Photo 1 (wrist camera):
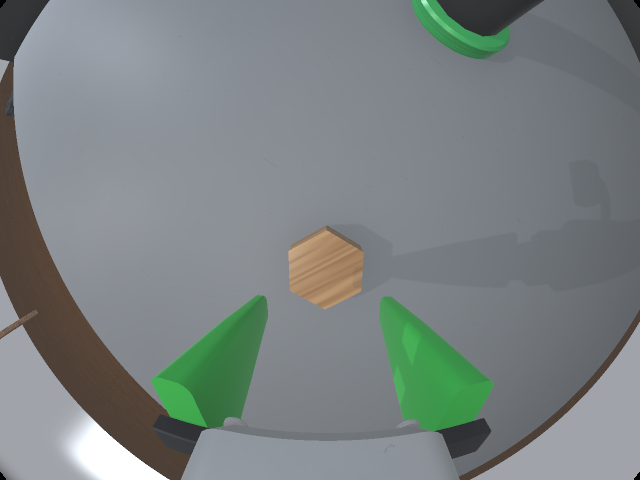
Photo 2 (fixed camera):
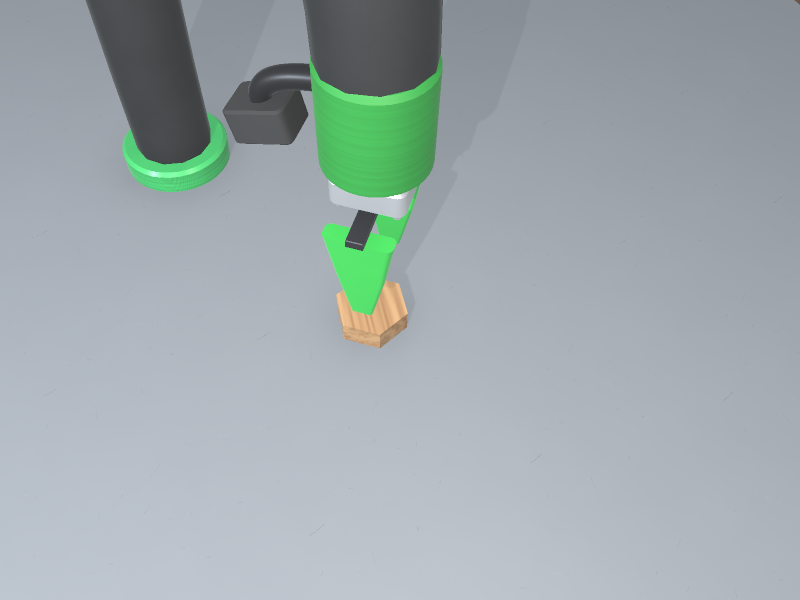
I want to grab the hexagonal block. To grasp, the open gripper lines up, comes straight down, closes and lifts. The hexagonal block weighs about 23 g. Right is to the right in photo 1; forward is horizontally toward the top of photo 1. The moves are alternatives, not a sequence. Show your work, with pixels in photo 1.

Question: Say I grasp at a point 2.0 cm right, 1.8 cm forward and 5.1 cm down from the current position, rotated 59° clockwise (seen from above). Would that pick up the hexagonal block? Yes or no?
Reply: Open fingertips: (332, 211) and (372, 281)
Their height above the table: 0.8 cm
Way in: clear.
The fingers overlap it by 1.1 cm from their tips.
They meet a corner or a slope.
That's too steep for friction to hold.
Answer: No

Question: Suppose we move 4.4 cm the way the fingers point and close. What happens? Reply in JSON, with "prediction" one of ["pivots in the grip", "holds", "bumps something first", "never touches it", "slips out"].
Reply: Open fingertips: (281, 276) and (366, 276)
Their height above the table: 1.5 cm
Way in: clear.
The fingers overlap it by 0.4 cm from their tips.
Width at the pads: 4.7 cm
Once gripped, the pads press on it head-on.
Weight: about 23 g
Center of mass: (325, 267), 0.5 cm horizontally from the middle of where it's gripped
The pads can hold that.
Answer: {"prediction": "holds"}
